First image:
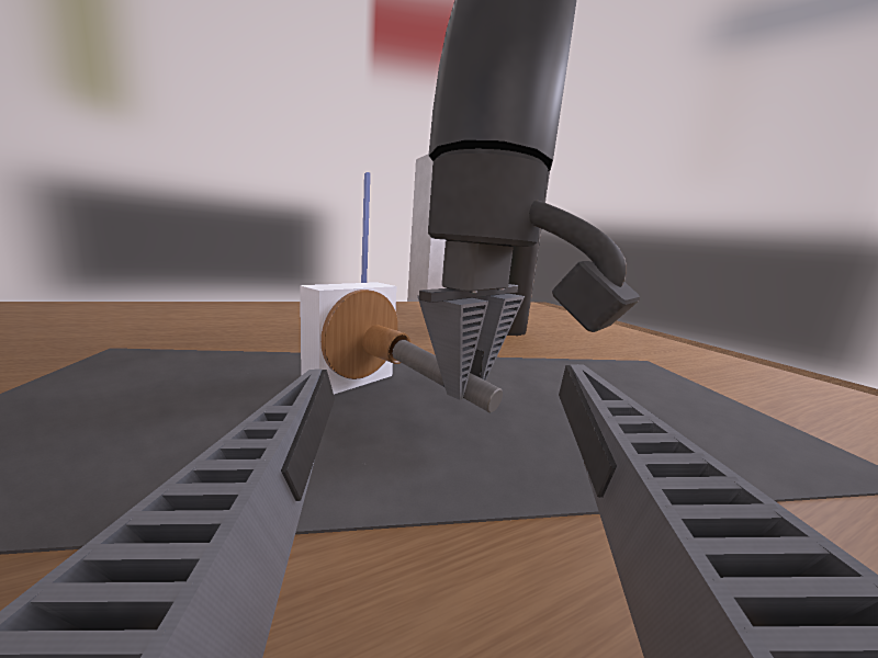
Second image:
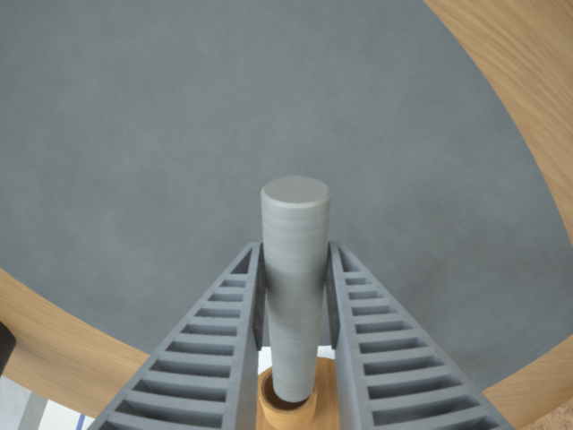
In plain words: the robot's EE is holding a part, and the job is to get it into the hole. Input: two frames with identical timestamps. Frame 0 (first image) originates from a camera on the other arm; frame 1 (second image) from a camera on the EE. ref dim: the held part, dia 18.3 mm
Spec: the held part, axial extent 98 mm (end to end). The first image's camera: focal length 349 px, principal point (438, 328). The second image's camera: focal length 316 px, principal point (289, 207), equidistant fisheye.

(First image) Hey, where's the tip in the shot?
(400, 349)
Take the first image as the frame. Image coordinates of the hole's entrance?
(399, 348)
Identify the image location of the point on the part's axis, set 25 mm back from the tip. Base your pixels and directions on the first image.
(420, 360)
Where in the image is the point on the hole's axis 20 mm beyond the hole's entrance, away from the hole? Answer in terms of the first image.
(416, 354)
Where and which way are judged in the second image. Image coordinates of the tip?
(293, 385)
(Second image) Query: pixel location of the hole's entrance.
(287, 387)
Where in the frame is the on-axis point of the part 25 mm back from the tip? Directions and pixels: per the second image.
(294, 356)
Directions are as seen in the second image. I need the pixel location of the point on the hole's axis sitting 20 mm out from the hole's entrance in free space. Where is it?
(286, 369)
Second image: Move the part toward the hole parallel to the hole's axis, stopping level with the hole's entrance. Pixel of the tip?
(293, 388)
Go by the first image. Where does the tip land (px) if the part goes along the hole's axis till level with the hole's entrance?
(397, 348)
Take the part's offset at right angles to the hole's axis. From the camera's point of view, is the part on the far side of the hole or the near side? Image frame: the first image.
The near side
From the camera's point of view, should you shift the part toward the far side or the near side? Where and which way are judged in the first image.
The far side
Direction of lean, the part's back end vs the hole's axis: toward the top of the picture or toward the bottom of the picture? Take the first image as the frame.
Down
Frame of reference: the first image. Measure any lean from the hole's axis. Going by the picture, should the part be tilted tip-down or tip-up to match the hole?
tip-down
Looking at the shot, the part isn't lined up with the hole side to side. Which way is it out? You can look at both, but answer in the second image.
Right
